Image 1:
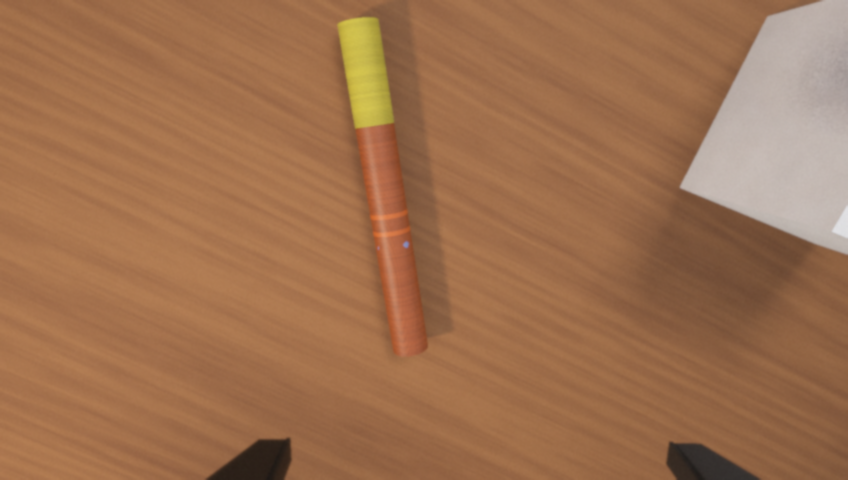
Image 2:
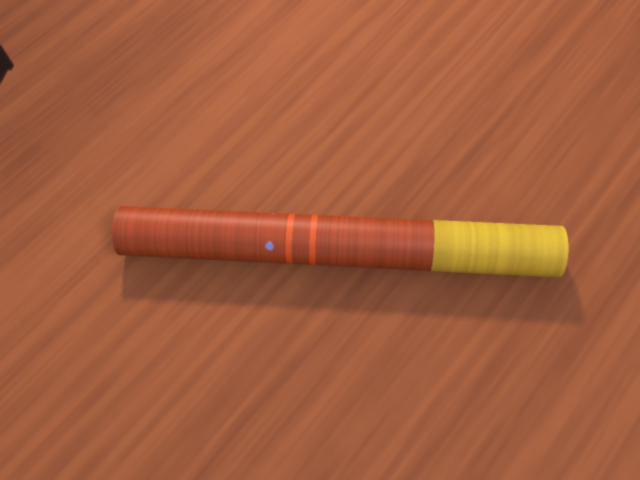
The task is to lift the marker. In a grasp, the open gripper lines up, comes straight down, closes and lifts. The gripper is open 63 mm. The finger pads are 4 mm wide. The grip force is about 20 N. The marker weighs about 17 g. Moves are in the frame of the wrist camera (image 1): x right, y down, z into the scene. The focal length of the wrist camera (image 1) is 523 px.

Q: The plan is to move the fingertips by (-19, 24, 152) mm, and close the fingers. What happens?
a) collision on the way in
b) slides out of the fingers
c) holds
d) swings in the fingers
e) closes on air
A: e
